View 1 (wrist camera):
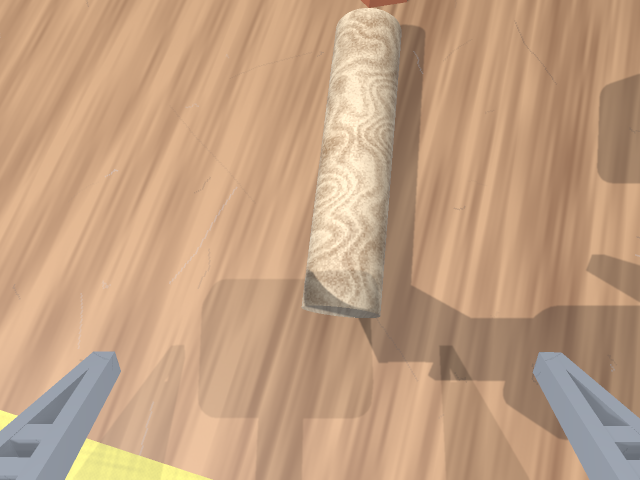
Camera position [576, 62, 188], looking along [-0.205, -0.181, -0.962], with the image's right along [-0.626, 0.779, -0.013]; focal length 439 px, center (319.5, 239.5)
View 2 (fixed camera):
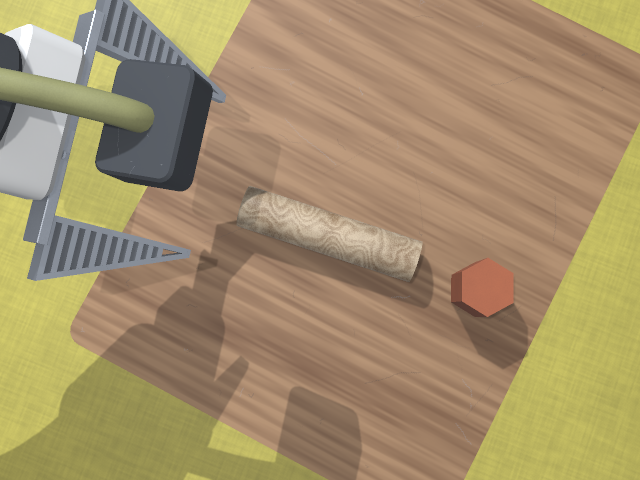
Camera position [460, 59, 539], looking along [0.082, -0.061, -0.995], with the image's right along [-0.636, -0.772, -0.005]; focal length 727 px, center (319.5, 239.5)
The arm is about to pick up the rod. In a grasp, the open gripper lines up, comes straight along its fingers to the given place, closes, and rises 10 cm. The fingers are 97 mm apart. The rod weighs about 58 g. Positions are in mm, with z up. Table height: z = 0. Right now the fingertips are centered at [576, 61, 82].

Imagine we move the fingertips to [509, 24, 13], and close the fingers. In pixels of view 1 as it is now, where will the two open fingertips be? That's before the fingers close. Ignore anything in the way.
[242, 181] and [467, 180]

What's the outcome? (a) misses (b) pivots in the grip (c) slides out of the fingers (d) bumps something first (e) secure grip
e

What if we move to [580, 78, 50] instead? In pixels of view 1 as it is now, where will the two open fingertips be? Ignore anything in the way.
[195, 408] and [526, 409]

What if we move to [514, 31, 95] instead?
[187, 80] and [583, 77]

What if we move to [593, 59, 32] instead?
[144, 399] and [434, 400]

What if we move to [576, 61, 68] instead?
[142, 361] and [511, 362]

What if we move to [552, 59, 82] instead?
[180, 276] and [578, 276]

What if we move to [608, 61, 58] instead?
[72, 458] and [431, 460]
